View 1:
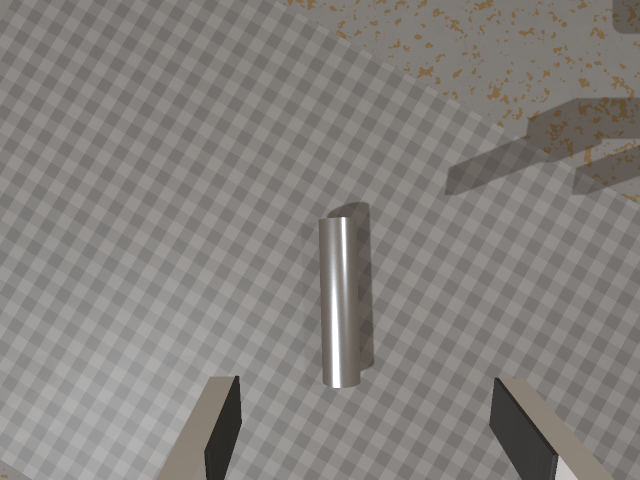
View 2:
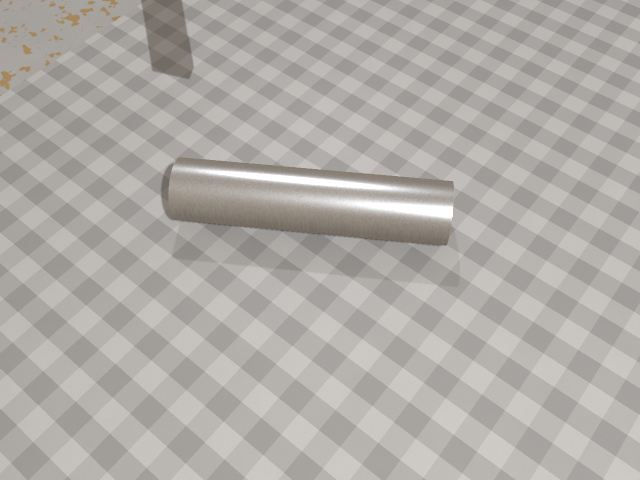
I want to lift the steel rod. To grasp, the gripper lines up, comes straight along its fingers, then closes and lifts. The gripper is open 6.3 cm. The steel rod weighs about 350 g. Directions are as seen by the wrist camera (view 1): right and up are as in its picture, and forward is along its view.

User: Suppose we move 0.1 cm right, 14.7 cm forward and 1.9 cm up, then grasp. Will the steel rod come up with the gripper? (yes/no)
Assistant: yes

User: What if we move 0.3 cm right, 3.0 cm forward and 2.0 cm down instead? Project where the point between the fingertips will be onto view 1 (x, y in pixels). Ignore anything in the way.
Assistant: (362, 421)

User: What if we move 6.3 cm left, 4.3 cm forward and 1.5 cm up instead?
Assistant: (180, 308)

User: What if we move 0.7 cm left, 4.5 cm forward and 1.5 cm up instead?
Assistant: (331, 307)

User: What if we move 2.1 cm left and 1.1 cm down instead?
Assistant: (280, 445)
